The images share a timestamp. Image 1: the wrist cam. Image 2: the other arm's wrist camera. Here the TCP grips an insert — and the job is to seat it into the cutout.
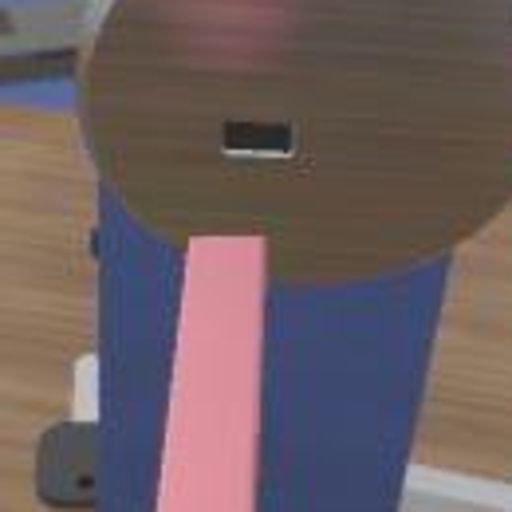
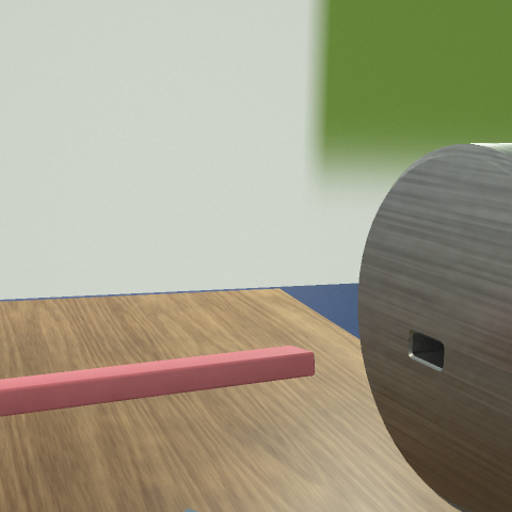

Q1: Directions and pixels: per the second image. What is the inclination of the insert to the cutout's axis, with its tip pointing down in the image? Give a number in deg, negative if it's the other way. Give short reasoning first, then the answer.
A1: Tip at (303, 359)
30 mm back along its center line: (105, 384)
If it were straight, that would be at (106, 382)
The difference has a component of 1.4 px down in the image
At about 7.53 px/mm, that's 1.4 / 7.53 = 0.2 mm
Its tail end leans asin(0.2 / 30) = 0° that way
Answer: 0
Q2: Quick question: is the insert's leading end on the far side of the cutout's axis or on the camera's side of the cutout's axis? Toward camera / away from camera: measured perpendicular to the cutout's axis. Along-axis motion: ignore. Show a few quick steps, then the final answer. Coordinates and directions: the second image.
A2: The second image: tip at (303, 359), cutout at (425, 350)
The first image: tip at (228, 248), cutout at (257, 139)
Let g be the gap along the axis, d the offset away from the second image's camera, and s the offset downward in the second image
s ≈ -0.7 mm
In the second image it looks 17.5 mm out along the axis: 0.81 g + 0.58 d = 17.5
In the first image it looks -2.8 mm across the axis (right is positive): -0.96 d + 0.27 s = -2.8
Solving: g = 19.7 mm, d = 2.7 mm
Answer: Far side
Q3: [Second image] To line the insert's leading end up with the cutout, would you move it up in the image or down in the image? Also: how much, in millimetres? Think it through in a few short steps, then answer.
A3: Tip at (303, 359), cutout at (425, 350)
Gap along the axis ≈ 19.6 mm
Pushed straight in, it lands at (414, 346)
Its miss has a component of 4.5 px up in the image
Scale that way ≈ 6.63 px/mm
Offset = 4.5 / 6.63 = 0.7 mm
Answer: Down, 0.7 mm
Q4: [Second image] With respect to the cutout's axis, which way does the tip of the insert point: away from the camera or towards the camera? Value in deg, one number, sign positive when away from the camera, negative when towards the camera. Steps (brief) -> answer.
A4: If it were straight, the insert would be seen about 62° from end-on
It's seen about 63° from end-on
Its tail end leans 63 - 62 = 1° away from the camera, so its tip points towards the camera
Answer: -1
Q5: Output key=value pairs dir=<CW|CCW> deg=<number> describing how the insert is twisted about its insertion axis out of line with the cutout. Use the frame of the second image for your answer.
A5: dir=CCW deg=8
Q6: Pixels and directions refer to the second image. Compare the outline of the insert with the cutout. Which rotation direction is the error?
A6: Counterclockwise
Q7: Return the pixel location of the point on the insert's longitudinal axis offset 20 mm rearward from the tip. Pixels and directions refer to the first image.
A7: (216, 392)
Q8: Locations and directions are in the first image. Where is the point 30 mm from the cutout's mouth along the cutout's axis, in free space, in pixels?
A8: (255, 317)
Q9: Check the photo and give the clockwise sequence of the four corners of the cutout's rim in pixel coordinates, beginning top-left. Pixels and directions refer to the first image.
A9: (224, 123), (293, 127), (290, 155), (222, 150)
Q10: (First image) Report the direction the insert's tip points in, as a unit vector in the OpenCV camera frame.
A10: [0.02, -0.60, 0.80]
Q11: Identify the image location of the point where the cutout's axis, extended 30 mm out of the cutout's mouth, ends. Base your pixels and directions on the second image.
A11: (247, 371)
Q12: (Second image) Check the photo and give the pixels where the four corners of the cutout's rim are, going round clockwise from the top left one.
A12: (410, 331), (442, 344), (441, 369), (409, 355)
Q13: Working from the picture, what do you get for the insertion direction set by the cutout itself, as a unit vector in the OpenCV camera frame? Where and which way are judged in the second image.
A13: [0.92, -0.05, 0.38]
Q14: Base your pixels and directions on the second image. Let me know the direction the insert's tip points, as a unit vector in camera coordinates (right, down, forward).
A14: [0.93, -0.06, 0.36]
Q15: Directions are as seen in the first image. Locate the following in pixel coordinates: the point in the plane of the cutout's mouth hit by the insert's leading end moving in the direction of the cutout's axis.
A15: (232, 139)
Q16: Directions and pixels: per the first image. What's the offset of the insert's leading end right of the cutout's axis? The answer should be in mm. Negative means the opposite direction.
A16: -2.8
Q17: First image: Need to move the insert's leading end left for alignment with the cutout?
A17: No
